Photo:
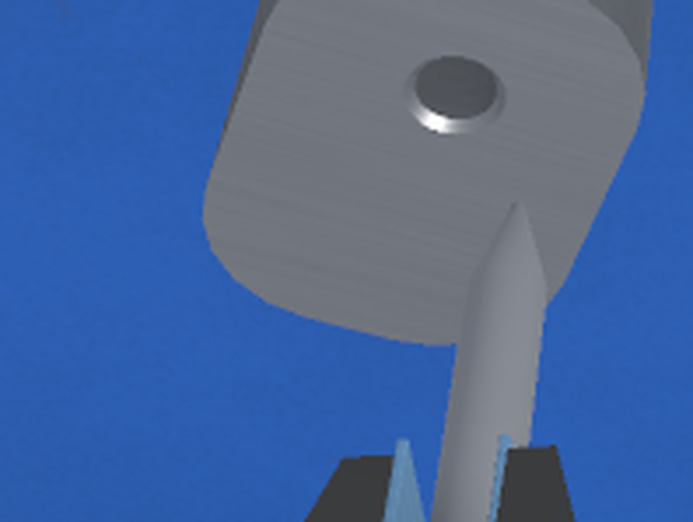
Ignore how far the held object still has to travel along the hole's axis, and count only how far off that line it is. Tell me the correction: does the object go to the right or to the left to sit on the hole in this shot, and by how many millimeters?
To the left, 5.3 millimeters
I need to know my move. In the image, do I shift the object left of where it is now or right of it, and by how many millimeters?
Left of it, 5.3 mm
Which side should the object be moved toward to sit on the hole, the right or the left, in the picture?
left
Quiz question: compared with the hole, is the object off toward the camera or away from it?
Away from it
